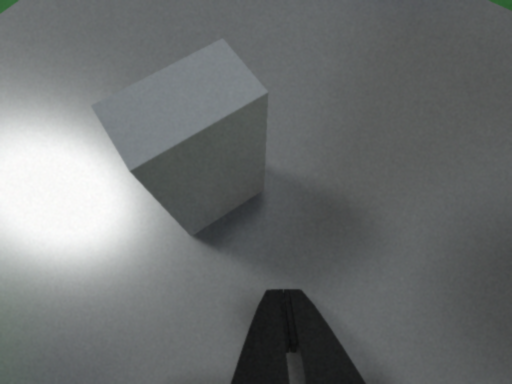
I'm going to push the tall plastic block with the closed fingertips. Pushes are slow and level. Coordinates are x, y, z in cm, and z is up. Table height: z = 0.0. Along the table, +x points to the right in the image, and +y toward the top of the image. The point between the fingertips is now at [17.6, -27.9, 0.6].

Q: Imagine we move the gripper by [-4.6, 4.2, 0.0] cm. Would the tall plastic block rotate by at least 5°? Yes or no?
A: Yes
